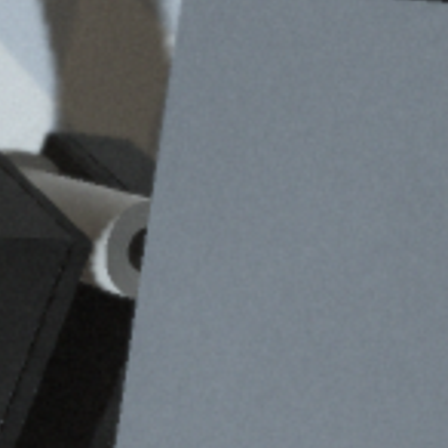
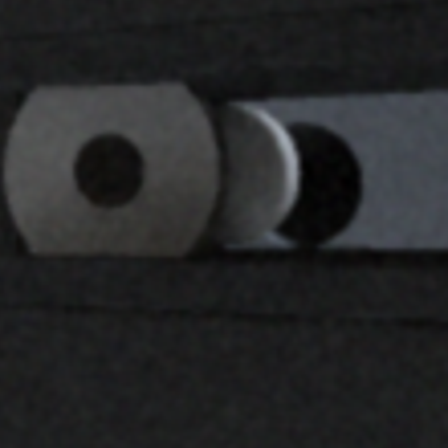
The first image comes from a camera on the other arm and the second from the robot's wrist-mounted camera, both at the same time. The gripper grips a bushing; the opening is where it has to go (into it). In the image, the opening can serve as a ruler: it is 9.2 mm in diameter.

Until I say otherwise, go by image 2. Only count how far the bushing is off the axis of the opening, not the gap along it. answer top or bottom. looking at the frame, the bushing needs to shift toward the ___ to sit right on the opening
bottom
